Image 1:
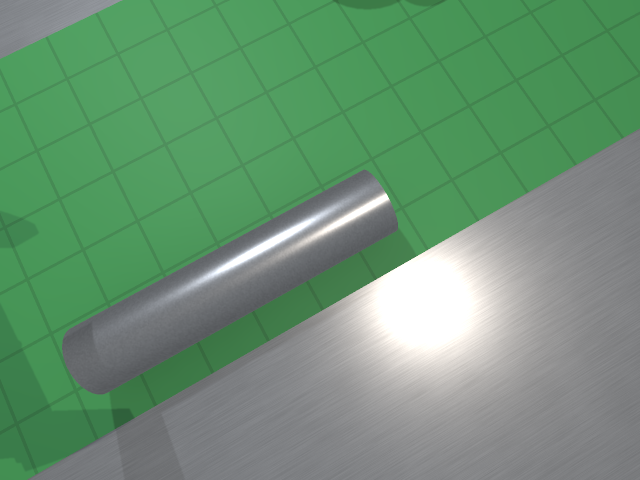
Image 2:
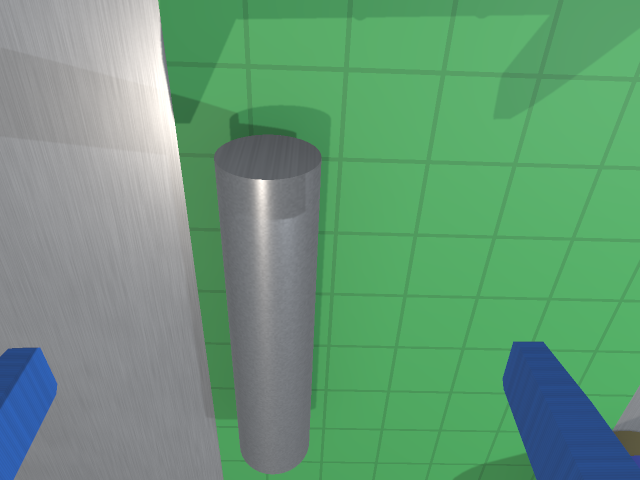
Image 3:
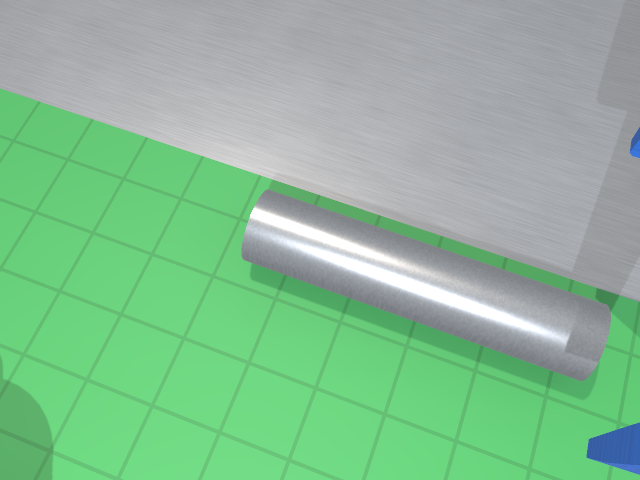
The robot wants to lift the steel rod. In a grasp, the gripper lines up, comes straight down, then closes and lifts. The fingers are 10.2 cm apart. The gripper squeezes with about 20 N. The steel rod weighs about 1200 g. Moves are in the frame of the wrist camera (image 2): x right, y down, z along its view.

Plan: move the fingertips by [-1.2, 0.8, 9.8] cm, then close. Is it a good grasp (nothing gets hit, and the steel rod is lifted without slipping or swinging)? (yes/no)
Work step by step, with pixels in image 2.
Open fingertips: [149, 326] and [391, 323]
Their height above the table: 1.6 cm
Way in: clear.
The fingers overlap it by 1.9 cm from their tips.
Width at the pads: 3.5 cm
Once gripped, the pads press on it head-on.
Weight: about 1200 g
Center of mass: [272, 329], 0.1 cm horizontally from the middle of where it's gripped
The pads can hold that.
Answer: yes
